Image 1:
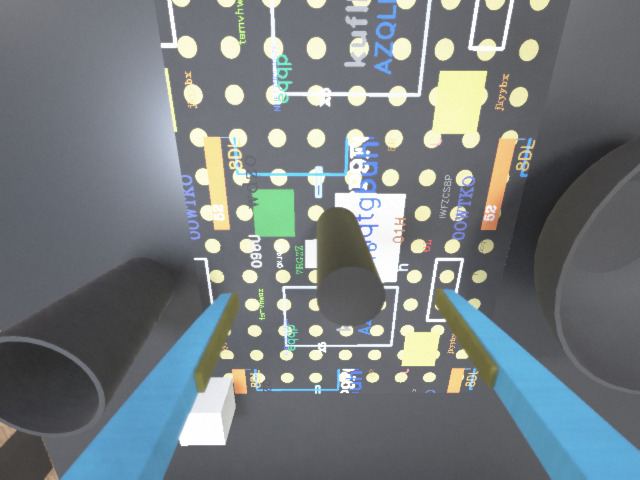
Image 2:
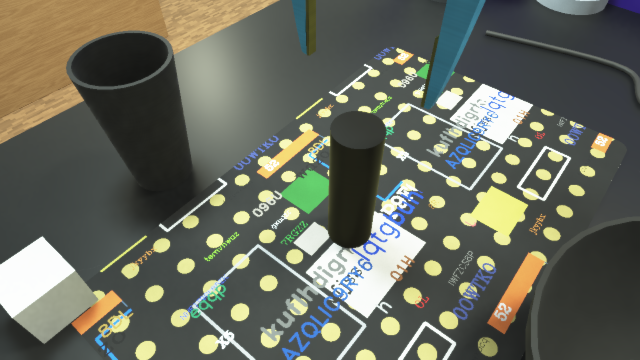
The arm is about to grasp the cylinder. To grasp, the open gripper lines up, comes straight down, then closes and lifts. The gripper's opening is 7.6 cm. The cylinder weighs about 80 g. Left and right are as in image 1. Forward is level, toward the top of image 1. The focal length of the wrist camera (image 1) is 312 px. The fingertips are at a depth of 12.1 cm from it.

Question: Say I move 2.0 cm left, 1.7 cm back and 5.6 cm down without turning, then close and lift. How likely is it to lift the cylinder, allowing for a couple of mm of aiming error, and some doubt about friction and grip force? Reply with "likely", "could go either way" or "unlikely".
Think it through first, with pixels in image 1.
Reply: Open fingertips: (229, 272) and (361, 269)
Their height above the table: 7.2 cm
Way in: a finger hits the cylinder at (374, 293).
Answer: unlikely
